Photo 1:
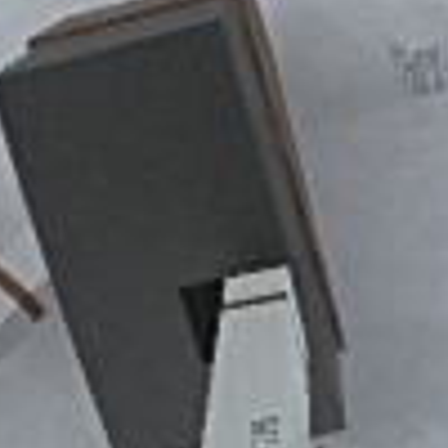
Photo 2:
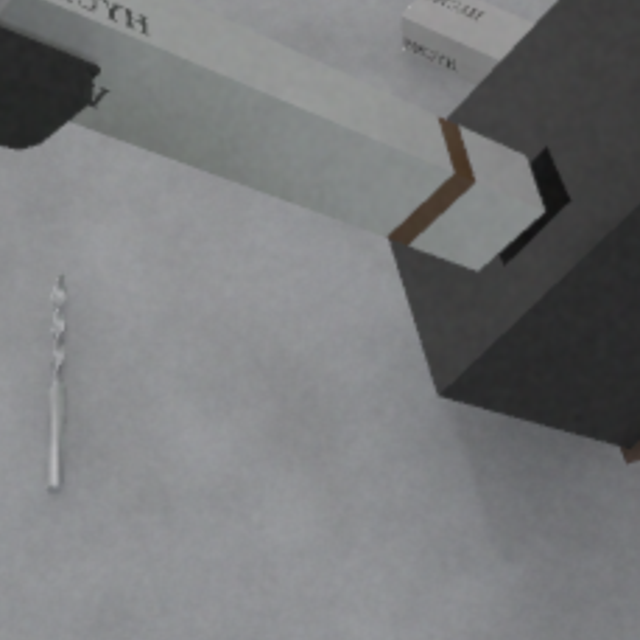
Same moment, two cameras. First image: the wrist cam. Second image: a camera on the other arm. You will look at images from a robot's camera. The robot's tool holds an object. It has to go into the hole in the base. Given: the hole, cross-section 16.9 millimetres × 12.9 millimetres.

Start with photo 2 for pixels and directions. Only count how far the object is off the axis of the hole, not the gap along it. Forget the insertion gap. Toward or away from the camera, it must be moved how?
Away from the camera
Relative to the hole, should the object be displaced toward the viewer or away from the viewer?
Away from the viewer
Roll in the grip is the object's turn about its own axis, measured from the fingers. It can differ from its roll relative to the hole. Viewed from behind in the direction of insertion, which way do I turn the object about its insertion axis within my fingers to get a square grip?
Clockwise
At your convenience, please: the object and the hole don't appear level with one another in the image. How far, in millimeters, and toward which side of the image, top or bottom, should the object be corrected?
Toward the top, 2.5 mm
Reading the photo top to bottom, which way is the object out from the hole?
Toward the bottom
